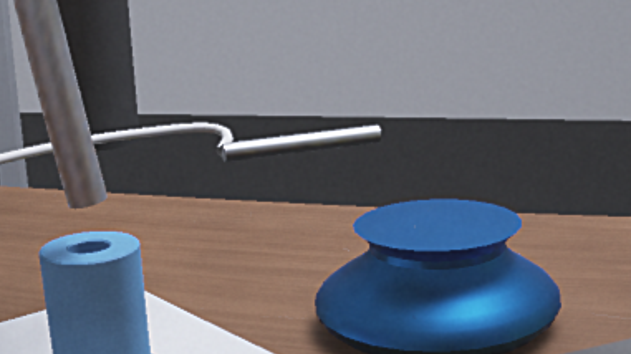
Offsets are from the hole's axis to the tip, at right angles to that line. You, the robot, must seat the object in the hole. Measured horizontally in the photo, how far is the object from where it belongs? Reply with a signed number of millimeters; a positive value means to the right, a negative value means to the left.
+1 mm
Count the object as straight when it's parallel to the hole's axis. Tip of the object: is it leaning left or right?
Right.
